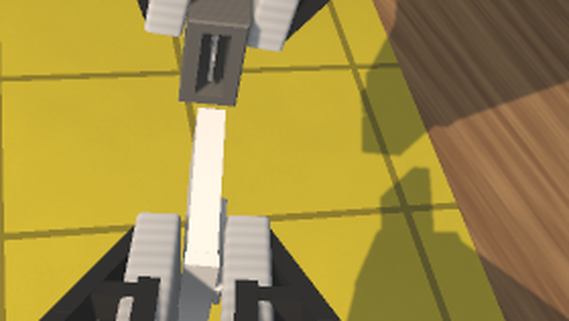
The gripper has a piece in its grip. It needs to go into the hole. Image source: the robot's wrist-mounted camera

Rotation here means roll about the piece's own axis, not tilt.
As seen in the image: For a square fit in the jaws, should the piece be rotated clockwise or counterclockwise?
counterclockwise
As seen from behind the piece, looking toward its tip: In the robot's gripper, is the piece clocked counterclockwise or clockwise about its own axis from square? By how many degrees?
5.2° clockwise
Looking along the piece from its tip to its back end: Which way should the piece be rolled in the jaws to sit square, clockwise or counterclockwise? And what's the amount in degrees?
5.2° clockwise
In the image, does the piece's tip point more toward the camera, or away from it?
away
